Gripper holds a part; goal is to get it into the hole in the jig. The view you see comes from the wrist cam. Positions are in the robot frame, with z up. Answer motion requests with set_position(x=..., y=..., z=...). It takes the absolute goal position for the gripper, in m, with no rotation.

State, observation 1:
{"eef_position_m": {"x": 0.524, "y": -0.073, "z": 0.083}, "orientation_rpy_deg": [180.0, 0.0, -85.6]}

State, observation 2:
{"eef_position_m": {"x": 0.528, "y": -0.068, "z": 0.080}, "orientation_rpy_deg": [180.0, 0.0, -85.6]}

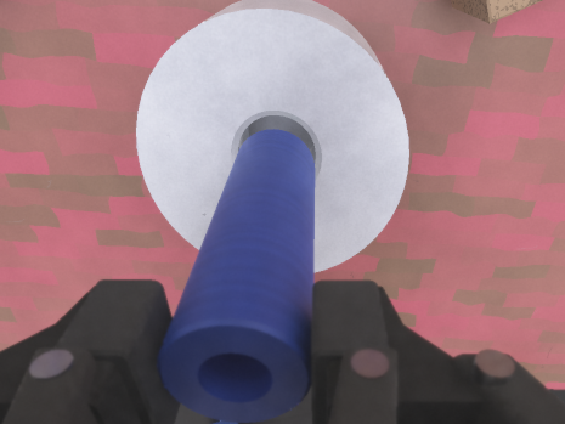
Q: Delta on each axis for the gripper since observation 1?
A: {"x": 0.004, "y": 0.005, "z": -0.003}

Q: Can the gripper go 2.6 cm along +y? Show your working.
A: Now at {"x": 0.528, "y": -0.068, "z": 0.080}
Move by {"x": 0.000, "y": 0.026, "z": 0.000}
x: 0.528 + 0.000 = 0.528
y: -0.068 + 0.026 = -0.042
z: 0.080 + 0.000 = 0.080
So: set_position(x=0.528, y=-0.042, z=0.080)
